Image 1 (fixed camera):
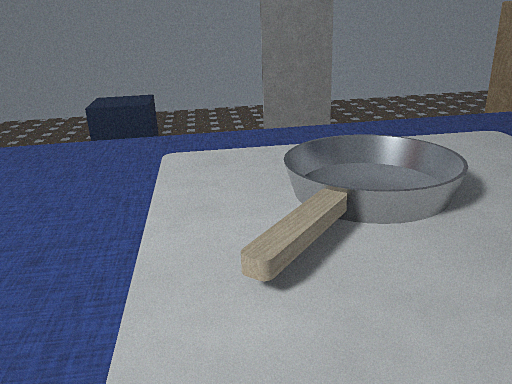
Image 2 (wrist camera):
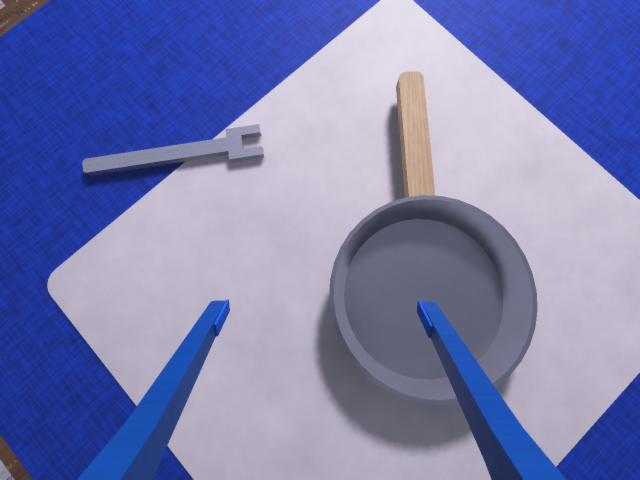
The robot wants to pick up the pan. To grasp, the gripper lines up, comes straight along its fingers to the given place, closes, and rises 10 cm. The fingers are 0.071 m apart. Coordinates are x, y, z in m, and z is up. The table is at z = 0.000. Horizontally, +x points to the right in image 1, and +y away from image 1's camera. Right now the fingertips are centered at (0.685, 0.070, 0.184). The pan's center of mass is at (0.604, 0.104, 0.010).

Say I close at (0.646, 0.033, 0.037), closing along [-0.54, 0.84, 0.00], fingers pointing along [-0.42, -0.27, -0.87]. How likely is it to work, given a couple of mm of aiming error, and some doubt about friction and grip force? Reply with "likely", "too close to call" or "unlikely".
unlikely
